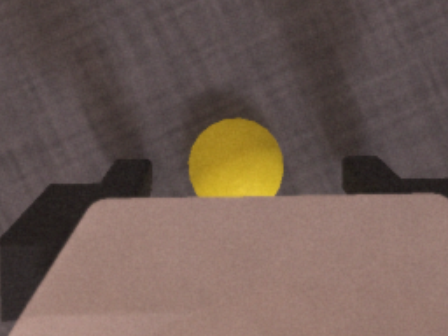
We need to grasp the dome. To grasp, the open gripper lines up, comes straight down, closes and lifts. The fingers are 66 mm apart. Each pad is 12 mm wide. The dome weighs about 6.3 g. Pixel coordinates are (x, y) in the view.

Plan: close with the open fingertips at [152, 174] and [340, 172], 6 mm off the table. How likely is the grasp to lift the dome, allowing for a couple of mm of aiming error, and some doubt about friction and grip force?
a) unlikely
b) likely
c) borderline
c
